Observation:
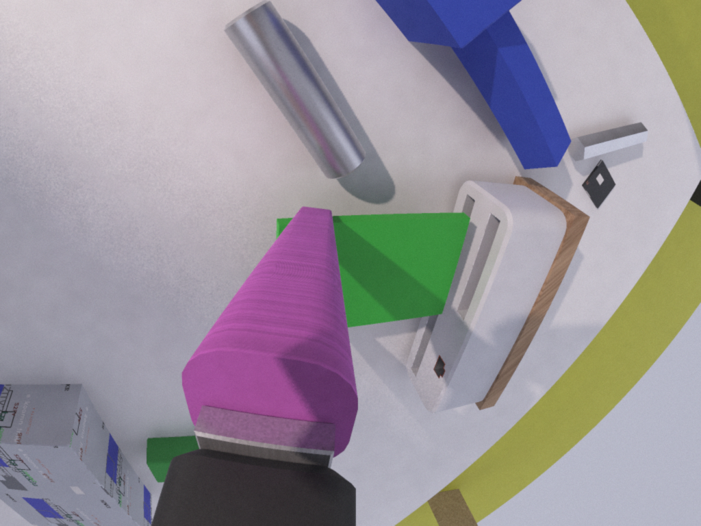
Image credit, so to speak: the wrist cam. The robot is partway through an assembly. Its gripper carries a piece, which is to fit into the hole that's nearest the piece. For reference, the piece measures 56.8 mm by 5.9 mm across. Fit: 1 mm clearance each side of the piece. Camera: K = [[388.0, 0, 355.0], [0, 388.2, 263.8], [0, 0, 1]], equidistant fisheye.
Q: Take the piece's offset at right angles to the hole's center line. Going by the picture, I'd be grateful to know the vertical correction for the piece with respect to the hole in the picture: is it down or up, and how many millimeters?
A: Down, 2.4 mm
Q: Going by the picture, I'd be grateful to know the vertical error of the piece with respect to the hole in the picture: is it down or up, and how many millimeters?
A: Up, 2.4 mm
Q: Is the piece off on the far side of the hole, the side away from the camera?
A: Yes
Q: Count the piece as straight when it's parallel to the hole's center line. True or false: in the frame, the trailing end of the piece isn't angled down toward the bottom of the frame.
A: False
